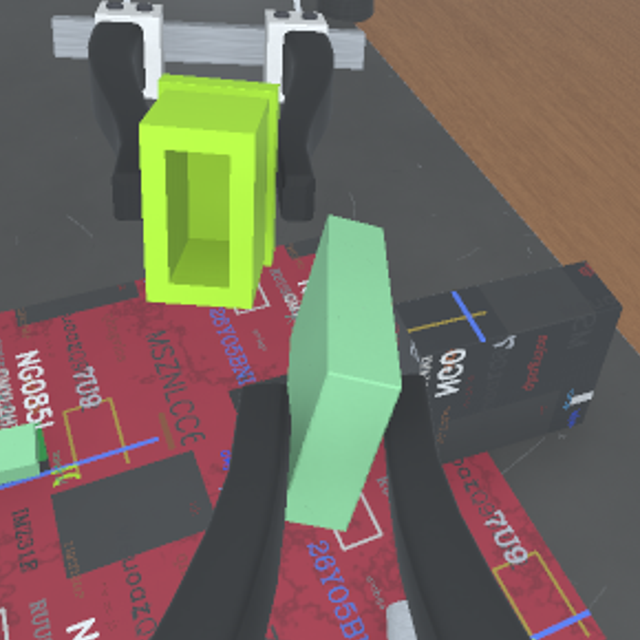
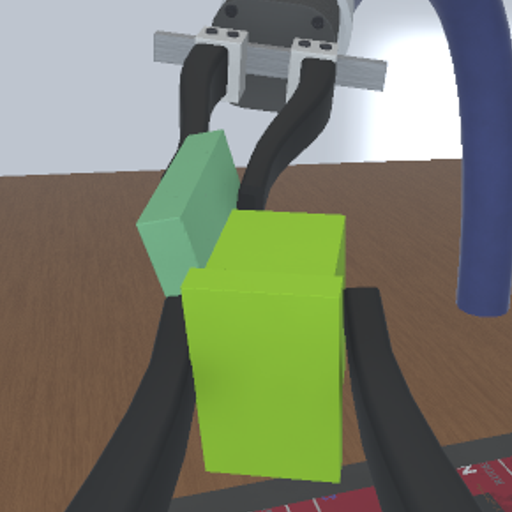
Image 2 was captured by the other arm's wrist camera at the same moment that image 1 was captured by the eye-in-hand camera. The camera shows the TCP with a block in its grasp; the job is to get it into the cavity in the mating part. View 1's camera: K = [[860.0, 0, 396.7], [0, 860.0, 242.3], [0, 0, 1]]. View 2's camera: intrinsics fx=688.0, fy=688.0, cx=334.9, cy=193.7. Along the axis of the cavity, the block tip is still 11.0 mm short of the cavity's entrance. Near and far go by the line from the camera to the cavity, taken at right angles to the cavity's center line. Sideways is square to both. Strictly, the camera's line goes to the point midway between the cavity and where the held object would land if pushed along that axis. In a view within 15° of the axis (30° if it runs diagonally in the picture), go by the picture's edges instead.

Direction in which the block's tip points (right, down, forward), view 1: [-0.07, -0.46, 0.88]

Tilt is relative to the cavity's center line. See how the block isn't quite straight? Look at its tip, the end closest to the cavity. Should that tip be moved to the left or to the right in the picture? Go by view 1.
Right

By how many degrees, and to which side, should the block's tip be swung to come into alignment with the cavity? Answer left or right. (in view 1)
3 degrees, right

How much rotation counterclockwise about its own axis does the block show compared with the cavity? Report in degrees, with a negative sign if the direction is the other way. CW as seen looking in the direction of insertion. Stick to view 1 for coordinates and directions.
-12

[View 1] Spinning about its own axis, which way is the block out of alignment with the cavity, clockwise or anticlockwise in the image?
It's out clockwise.
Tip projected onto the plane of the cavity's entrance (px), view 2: (160, 304)
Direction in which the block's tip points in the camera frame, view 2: [-0.05, 0.48, -0.88]
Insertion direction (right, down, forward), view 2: [-0.10, 0.48, -0.87]
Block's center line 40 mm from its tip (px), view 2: (216, 184)
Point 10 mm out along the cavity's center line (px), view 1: (187, 246)

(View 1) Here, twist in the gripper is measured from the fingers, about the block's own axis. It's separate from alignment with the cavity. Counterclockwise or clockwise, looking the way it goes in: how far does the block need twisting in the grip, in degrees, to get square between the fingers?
counterclockwise, 19 degrees
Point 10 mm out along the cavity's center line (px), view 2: (299, 264)
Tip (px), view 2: (177, 272)
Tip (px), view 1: (335, 283)
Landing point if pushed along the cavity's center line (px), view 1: (338, 254)
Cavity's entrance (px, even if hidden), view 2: (291, 294)
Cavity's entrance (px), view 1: (198, 221)
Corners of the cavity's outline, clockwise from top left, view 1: (164, 149), (230, 155), (229, 288), (168, 283)
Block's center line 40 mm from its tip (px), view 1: (337, 431)

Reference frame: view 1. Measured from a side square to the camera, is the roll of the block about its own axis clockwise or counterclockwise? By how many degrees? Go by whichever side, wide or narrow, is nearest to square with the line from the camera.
Clockwise, 16 deg

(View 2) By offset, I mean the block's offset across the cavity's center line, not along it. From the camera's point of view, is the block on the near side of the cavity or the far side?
The far side.

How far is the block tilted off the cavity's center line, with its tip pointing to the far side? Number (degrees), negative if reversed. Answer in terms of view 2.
-1

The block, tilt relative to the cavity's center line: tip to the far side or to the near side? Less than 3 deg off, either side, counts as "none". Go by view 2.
none
